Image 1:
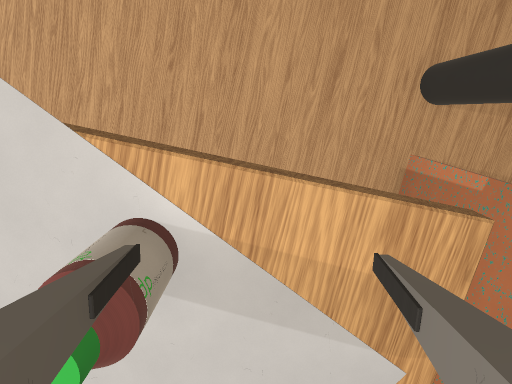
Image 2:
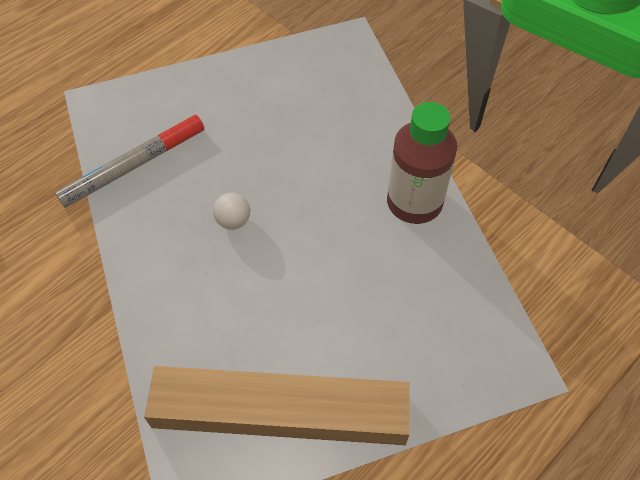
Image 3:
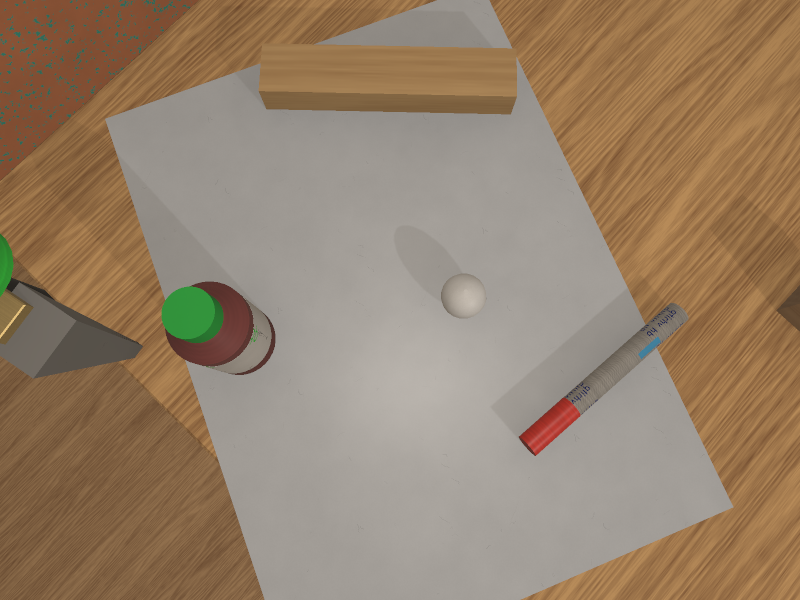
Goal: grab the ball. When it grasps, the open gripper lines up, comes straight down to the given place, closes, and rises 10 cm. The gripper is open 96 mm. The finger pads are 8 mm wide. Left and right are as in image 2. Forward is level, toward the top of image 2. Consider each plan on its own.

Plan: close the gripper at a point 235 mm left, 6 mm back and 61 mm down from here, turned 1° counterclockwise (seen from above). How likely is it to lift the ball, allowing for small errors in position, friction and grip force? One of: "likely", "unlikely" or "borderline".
likely

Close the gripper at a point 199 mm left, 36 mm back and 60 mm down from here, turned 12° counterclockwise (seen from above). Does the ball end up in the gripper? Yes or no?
No

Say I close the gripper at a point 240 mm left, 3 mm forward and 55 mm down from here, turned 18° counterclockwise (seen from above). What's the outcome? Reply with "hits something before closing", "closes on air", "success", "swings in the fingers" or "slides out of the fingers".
slides out of the fingers

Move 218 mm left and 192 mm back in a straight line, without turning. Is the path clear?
No

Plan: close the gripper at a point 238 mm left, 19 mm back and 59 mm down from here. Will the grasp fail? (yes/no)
yes

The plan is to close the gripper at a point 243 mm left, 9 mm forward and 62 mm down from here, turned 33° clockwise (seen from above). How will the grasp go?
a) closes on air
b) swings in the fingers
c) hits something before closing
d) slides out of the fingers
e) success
e
